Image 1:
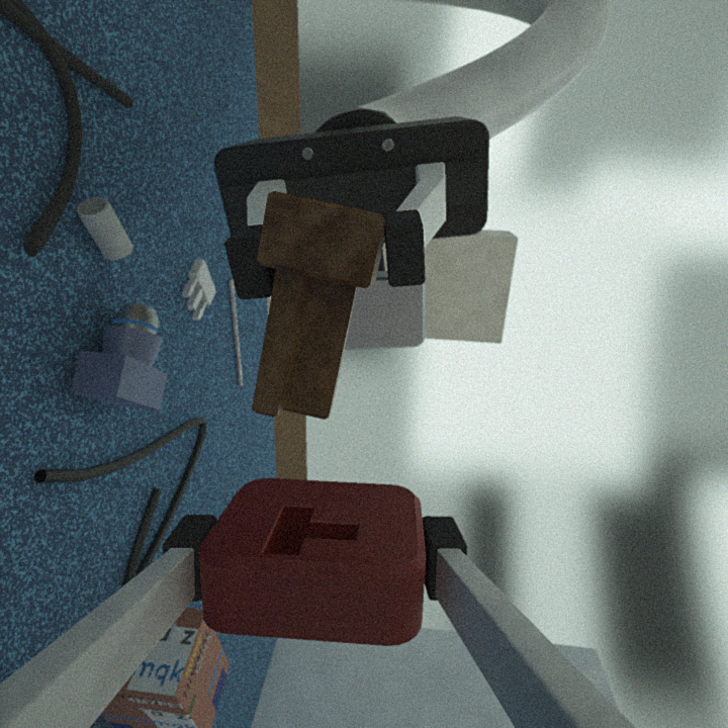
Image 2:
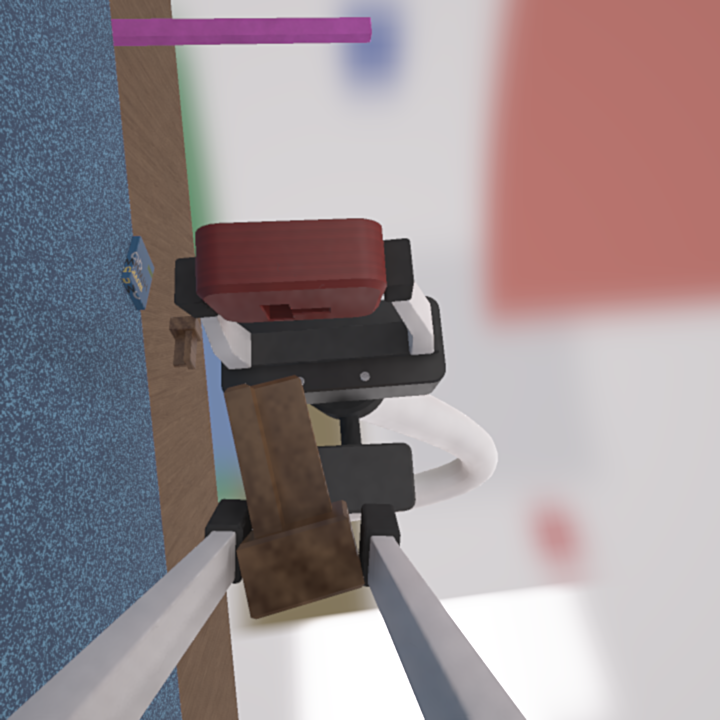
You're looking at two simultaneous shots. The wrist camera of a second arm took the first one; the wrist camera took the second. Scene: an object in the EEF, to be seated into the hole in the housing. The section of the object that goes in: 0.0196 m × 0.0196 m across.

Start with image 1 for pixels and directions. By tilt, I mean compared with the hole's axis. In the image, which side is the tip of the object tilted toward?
Left

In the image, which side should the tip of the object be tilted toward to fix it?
Right

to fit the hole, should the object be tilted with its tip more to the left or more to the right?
right

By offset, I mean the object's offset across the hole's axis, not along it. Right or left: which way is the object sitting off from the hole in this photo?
left

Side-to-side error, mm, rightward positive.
-5 mm

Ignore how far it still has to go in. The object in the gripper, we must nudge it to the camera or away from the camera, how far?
To the camera, 20 mm.

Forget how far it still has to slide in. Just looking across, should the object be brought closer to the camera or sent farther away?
closer
